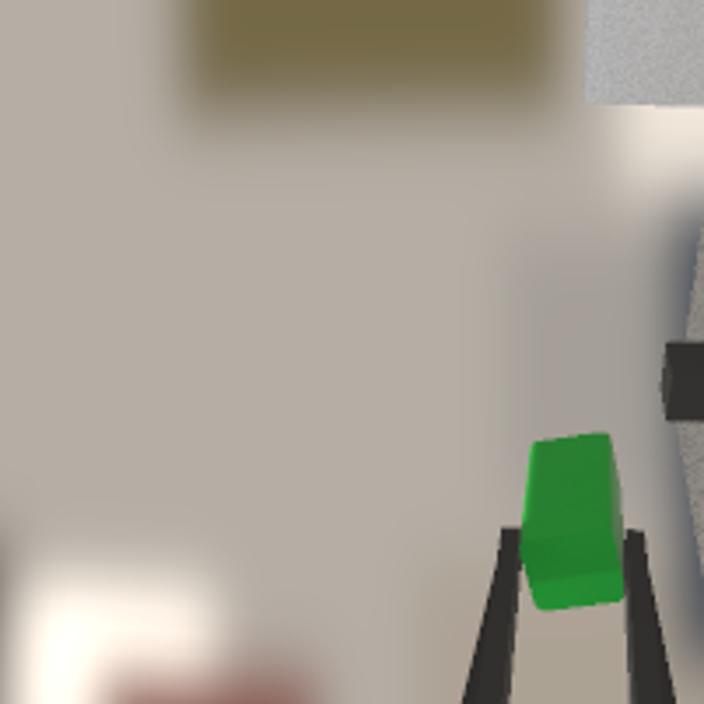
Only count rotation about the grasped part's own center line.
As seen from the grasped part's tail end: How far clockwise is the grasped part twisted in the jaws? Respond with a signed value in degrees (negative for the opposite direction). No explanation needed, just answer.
-12
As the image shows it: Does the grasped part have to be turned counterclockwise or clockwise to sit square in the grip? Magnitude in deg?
12° clockwise
